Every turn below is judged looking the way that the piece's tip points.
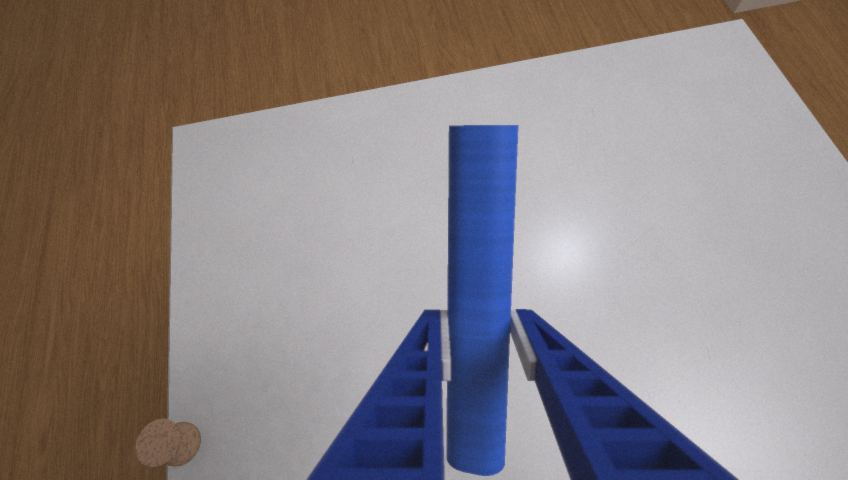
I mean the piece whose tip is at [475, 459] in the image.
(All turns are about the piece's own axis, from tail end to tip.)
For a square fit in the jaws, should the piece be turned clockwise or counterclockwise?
Counterclockwise
